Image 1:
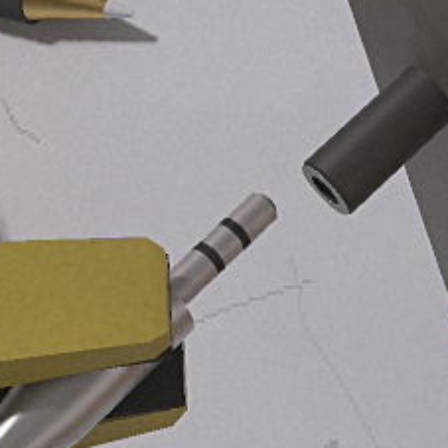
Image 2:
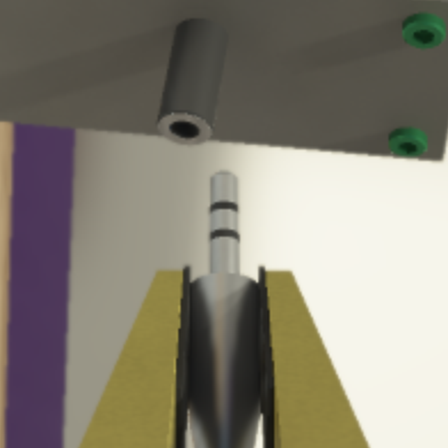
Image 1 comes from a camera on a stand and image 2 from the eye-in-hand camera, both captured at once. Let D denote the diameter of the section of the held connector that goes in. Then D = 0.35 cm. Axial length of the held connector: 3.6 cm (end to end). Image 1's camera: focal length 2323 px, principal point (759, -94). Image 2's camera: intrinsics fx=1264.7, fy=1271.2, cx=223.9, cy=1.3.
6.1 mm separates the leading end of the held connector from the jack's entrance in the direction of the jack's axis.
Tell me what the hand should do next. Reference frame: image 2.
Swing the held connector's rear end 8 degrees left and 4 degrees toward the camera, pivoting on its tip. Move the held connector 5.7 mm left and 0.8 mm away from the camera. Then push it straight in.
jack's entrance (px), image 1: (325, 190)
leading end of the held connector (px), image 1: (267, 202)
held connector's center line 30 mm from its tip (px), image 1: (36, 421)
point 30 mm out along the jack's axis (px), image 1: (95, 403)
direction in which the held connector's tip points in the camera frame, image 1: [0.58, -0.59, 0.56]
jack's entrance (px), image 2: (184, 129)
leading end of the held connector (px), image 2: (224, 175)
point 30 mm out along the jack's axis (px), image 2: (143, 356)
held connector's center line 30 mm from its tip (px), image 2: (224, 428)
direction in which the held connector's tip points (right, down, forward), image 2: [0.00, -0.82, 0.57]
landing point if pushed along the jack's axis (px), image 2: (230, 133)
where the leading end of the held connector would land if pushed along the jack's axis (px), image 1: (313, 160)
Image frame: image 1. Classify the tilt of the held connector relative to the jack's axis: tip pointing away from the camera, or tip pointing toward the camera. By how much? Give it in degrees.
away, 9 degrees
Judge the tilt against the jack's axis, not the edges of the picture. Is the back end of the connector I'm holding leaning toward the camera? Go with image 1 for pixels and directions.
Yes.
